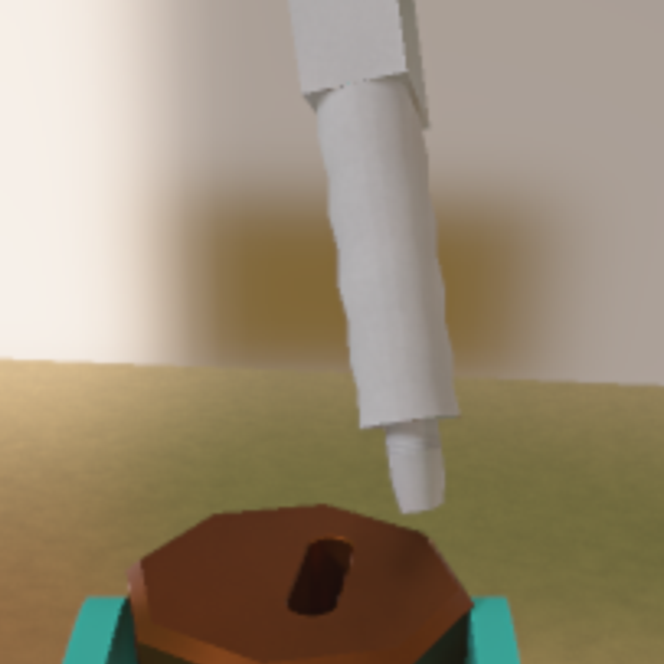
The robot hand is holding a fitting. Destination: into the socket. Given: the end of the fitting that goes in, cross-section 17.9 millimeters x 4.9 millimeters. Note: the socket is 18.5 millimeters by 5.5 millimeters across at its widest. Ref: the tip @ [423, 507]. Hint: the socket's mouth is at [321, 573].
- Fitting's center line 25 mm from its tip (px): [395, 296]
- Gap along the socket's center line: 2.9 mm
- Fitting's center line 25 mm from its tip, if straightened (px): [436, 300]
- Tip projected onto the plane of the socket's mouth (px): [422, 528]
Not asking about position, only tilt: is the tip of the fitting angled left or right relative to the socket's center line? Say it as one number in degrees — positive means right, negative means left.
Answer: 10
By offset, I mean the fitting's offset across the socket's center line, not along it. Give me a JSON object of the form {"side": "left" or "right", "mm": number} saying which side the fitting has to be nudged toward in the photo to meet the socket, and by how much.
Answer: {"side": "left", "mm": 11.8}
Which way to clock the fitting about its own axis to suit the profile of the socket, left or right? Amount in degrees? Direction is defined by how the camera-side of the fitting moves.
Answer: 0°
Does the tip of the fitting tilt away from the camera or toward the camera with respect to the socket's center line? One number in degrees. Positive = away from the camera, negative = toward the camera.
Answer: -23
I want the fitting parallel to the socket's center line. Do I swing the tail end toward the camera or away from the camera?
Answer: Toward
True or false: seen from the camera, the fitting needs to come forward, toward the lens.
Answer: True
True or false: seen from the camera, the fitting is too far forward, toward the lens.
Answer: False
